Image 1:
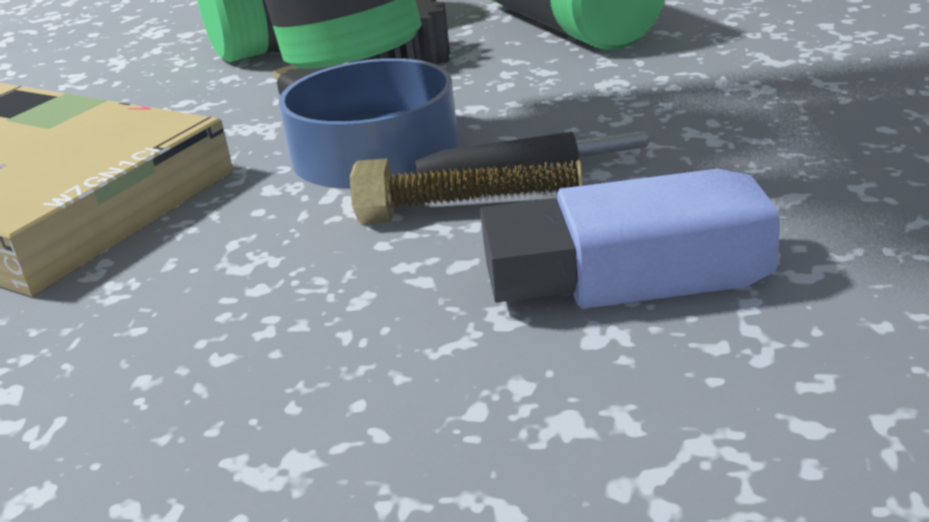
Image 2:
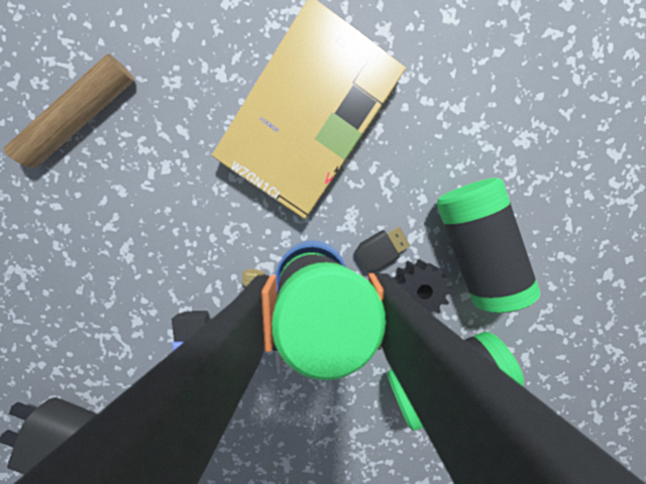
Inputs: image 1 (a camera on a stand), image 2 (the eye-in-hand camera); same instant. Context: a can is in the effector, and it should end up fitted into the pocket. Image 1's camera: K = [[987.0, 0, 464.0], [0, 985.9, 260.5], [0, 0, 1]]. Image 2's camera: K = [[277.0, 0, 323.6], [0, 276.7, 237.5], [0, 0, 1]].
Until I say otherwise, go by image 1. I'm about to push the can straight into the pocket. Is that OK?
Not yet. Swing the can's rear end 6° right and 8° towards the camera, pivoting on its leading end. Then guide it straight in.
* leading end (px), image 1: (354, 48)
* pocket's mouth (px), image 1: (365, 89)
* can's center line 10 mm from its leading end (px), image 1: (343, 8)
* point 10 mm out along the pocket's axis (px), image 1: (359, 50)
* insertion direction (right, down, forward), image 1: [0.10, 0.85, 0.51]
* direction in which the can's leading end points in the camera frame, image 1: [0.22, 0.89, 0.40]
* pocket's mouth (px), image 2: (311, 280)
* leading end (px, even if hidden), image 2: (311, 284)
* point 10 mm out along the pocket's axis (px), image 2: (311, 286)
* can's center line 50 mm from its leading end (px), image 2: (322, 307)
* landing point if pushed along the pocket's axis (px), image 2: (311, 279)
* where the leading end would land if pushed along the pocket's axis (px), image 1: (361, 89)
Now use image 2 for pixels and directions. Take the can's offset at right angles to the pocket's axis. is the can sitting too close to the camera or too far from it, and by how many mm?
too close to the camera, 1.1 mm
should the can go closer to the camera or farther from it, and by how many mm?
farther from the camera, 1.1 mm
